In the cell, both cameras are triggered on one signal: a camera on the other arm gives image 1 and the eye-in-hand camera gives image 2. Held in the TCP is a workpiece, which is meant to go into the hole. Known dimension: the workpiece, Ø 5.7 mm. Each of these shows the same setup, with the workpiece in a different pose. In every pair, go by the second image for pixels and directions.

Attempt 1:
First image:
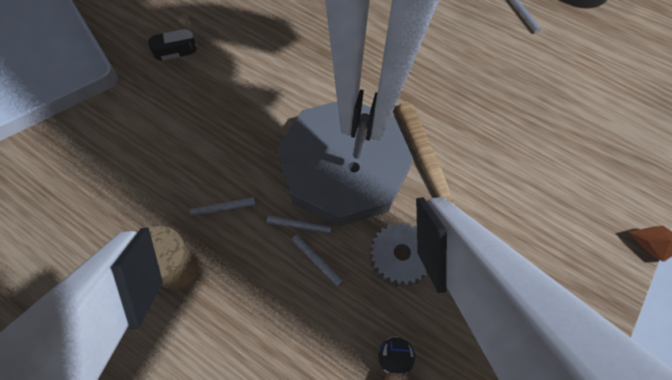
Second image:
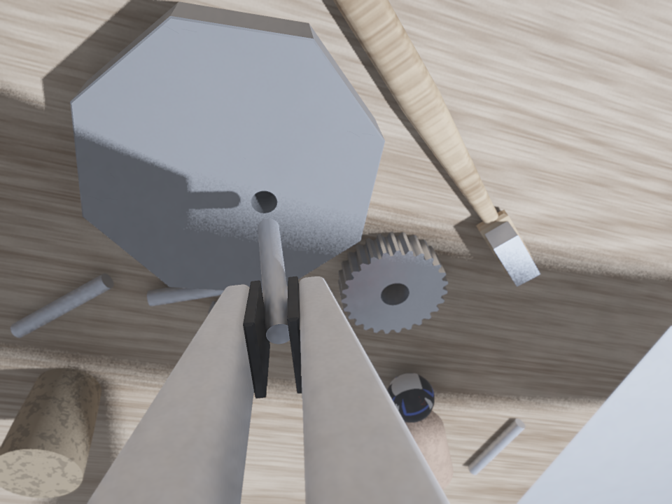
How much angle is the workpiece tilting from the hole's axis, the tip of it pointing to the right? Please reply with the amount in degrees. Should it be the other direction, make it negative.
-3

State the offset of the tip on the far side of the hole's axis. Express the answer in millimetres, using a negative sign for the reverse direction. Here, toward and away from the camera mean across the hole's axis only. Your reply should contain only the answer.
-1.1

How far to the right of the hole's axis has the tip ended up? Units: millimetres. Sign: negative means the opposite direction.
1.0

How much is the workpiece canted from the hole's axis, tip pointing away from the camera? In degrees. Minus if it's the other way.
0

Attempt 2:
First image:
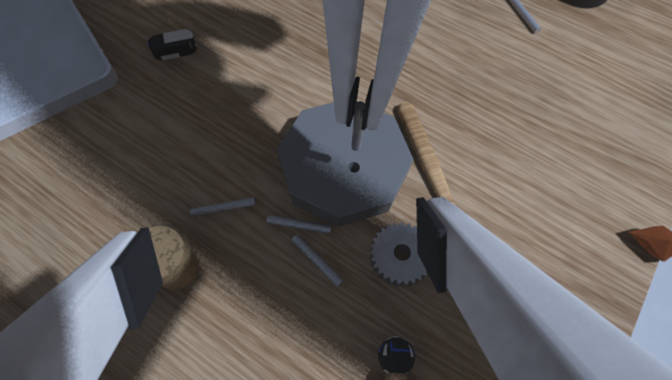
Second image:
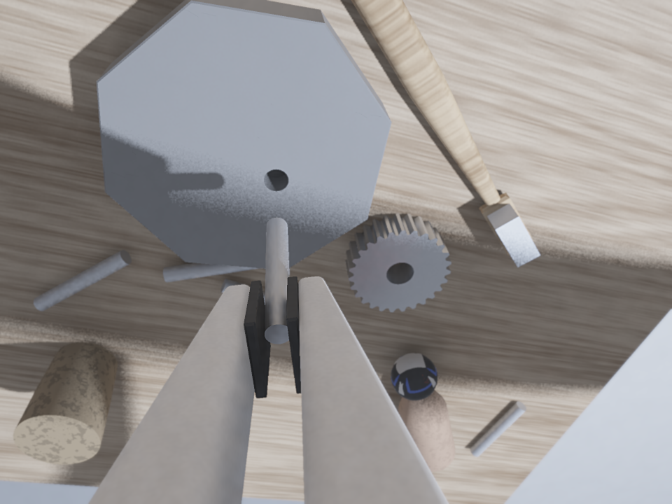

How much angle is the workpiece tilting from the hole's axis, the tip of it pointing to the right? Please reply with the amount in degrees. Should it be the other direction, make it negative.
0

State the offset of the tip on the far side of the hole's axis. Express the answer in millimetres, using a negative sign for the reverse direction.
0.0

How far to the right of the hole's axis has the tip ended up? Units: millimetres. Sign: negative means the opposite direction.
0.0

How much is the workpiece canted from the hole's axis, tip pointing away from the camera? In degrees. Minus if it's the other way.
0
